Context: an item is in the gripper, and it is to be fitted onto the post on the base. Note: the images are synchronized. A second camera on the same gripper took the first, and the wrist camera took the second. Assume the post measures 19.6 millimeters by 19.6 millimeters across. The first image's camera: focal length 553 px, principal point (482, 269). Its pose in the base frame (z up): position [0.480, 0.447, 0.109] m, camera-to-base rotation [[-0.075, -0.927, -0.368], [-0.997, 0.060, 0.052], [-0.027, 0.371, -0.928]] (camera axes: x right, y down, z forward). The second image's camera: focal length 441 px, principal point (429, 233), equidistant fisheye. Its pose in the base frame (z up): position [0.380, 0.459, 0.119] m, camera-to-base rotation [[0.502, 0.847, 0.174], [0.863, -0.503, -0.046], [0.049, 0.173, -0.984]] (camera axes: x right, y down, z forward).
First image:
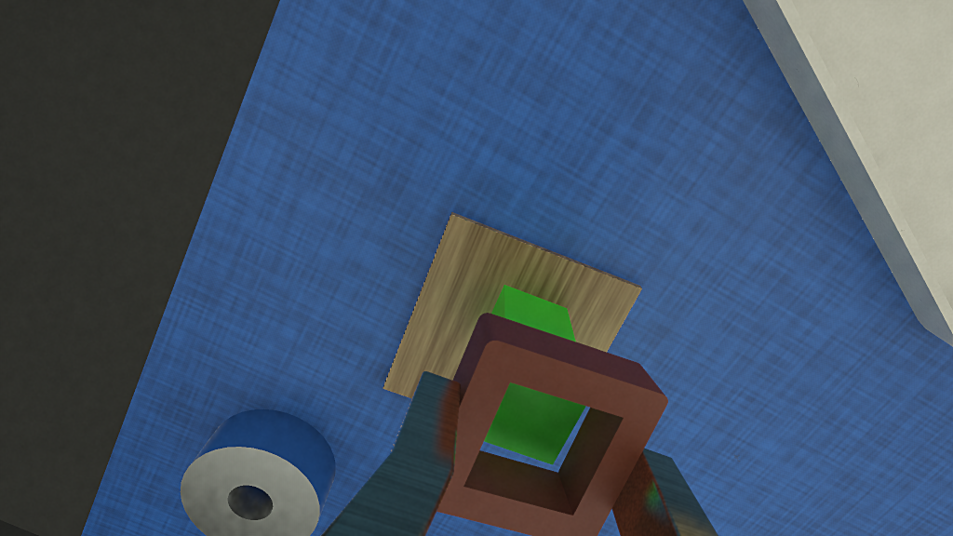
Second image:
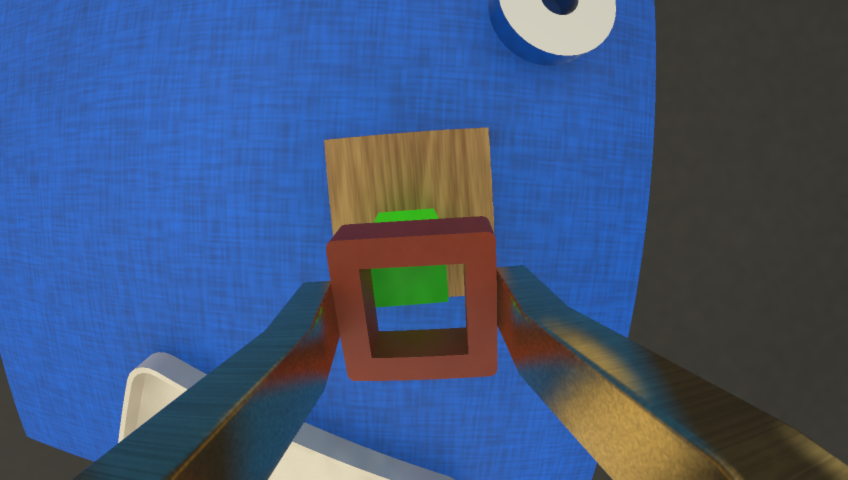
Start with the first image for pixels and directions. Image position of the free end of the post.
(530, 418)

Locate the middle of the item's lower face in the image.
(530, 413)

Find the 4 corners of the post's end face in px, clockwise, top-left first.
(506, 367), (590, 398), (552, 465), (472, 437)

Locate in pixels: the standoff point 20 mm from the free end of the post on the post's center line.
(536, 485)

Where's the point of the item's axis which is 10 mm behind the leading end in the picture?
(540, 442)

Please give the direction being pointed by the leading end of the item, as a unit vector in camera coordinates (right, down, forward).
[-0.10, -0.30, 0.95]

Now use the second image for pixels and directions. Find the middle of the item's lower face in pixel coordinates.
(418, 289)

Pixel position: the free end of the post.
(408, 269)

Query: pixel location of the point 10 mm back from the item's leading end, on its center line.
(416, 307)

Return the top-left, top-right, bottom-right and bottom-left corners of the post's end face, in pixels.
(367, 234), (443, 228), (448, 301), (374, 307)

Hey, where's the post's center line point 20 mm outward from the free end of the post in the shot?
(408, 292)

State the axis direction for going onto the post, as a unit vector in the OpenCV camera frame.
[-0.05, -0.17, 0.98]

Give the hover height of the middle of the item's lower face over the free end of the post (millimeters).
5 mm

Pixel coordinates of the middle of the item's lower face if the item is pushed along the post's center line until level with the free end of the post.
(418, 284)

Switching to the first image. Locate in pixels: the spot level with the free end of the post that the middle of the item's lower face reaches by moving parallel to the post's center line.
(529, 399)

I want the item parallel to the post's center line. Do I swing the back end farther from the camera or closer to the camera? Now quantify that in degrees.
Farther, 4 degrees

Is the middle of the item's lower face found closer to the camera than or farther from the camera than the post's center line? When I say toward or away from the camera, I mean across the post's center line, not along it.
Closer

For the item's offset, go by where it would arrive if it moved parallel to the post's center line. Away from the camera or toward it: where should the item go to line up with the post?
Away from it

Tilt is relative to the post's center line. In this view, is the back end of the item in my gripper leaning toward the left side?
No

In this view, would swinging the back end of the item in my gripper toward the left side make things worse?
No

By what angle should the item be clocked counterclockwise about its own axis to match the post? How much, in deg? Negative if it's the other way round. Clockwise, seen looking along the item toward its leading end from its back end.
0
